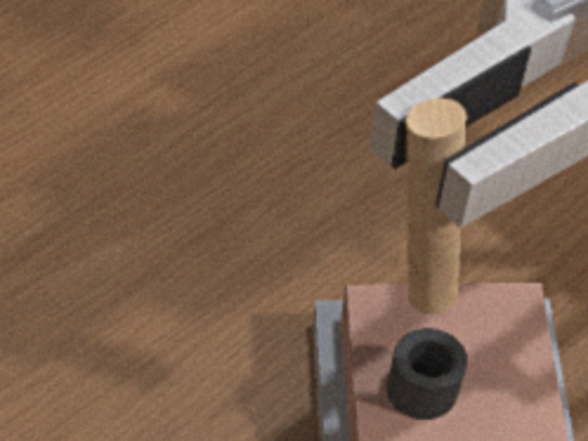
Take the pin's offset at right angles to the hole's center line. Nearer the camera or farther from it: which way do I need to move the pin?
Farther from it.
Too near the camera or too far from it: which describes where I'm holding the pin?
Too near the camera.
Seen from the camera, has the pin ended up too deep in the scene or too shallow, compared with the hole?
Too shallow
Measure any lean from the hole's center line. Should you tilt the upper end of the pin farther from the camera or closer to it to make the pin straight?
closer
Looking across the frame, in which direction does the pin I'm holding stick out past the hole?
To the left.
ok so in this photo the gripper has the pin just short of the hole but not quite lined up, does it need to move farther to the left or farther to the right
farther to the right
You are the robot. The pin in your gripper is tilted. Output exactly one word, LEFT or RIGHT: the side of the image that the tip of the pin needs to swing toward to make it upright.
LEFT
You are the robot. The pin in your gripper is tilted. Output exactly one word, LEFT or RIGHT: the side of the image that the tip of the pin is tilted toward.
RIGHT
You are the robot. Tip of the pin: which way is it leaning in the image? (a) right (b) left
a
